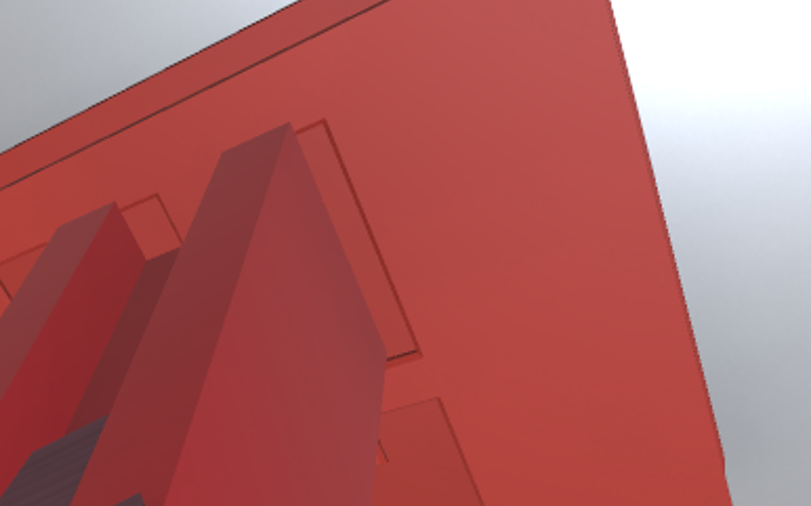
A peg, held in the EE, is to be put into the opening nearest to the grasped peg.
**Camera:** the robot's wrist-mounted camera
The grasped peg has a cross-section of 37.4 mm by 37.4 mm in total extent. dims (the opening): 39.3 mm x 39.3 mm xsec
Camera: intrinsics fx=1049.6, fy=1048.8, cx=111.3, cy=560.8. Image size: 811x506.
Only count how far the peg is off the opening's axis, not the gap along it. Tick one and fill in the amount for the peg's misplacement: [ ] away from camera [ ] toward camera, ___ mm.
Toward camera, 3.8 mm
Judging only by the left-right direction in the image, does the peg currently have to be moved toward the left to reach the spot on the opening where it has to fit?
No
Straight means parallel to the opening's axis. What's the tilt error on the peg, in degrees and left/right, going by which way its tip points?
2° left
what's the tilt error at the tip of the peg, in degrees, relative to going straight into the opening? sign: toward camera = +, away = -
-2°
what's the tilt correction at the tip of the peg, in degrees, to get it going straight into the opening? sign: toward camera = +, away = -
+2°
